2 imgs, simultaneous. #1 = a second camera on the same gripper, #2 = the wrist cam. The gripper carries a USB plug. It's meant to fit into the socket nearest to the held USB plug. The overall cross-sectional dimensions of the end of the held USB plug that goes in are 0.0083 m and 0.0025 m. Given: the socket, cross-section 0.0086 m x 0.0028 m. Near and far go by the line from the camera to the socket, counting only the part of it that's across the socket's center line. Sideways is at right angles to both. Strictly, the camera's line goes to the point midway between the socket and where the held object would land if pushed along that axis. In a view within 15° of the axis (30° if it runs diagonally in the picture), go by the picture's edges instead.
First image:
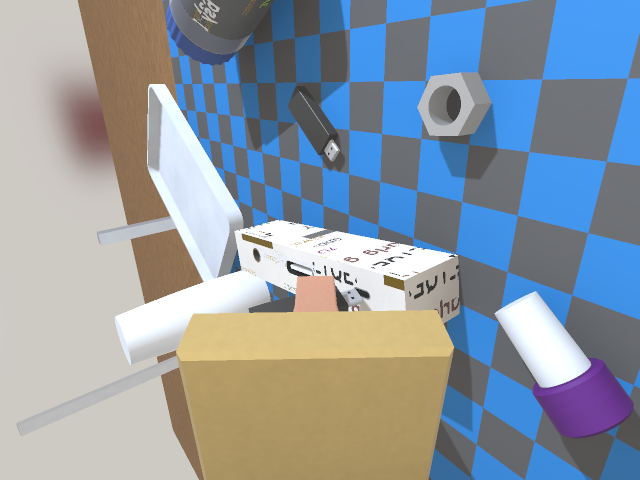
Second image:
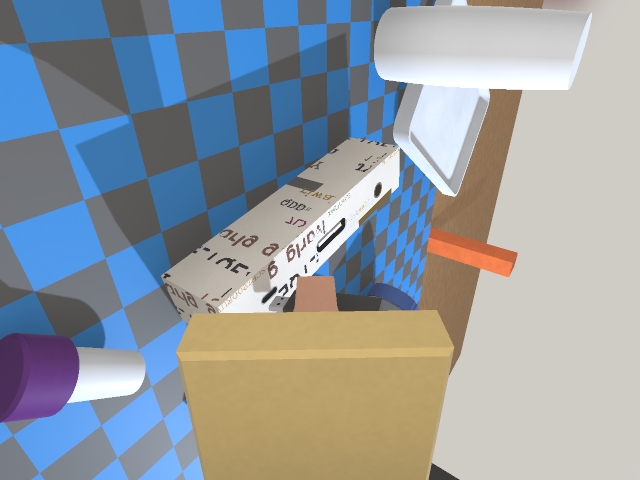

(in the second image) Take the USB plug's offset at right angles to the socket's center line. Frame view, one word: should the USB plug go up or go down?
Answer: up

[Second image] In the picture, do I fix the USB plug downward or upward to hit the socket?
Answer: Fix it upward in the picture.

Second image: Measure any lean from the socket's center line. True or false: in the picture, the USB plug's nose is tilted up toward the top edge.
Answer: False

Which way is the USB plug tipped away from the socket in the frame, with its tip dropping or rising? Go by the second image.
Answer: dropping

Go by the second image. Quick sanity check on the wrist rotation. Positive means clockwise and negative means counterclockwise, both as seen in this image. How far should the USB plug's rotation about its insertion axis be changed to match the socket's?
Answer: -13°

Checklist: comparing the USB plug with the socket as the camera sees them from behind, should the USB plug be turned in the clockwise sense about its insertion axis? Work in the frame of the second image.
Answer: No

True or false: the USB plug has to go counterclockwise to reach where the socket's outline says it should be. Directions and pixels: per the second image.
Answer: True.

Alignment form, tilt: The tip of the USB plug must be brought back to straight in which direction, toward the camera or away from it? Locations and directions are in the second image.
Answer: The tip must be brought back 9° away from the camera.
